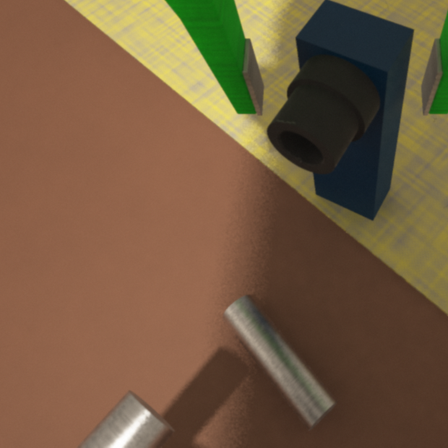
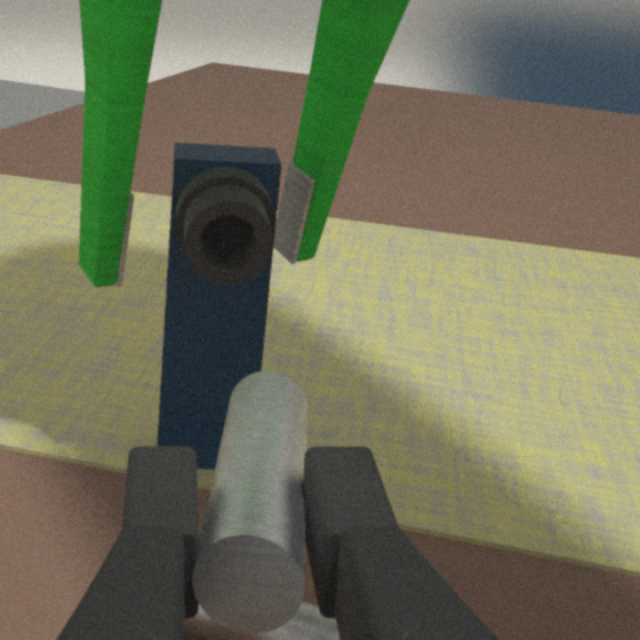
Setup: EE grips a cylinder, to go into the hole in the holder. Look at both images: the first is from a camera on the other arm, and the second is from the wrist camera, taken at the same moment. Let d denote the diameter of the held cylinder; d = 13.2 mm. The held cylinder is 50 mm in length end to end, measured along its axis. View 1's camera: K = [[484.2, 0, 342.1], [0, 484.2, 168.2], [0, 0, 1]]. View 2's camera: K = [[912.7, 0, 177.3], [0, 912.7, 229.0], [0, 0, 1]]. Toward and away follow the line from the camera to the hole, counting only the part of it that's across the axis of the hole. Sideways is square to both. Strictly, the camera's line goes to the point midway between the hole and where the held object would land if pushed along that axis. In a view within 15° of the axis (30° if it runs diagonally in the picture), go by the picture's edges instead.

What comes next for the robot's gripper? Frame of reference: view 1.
Tilt the cylinder's rear end 10° right, pivoting on its tip. Shift the cylinder 4.5 mm left and 2.6 mm toward the camera. Then guide it straight in.
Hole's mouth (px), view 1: [300, 149]
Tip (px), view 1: [151, 410]
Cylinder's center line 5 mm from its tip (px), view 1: [133, 432]
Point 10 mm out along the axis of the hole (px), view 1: [281, 177]
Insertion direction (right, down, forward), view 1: [0.46, -0.77, 0.45]
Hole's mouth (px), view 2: [228, 243]
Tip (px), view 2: [268, 407]
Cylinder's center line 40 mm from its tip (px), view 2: [253, 539]
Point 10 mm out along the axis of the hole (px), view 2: [231, 258]
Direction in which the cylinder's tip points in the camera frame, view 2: [0.14, -0.23, 0.96]
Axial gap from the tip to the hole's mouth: 70.0 mm
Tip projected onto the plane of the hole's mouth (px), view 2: [241, 259]
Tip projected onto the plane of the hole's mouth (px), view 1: [312, 161]
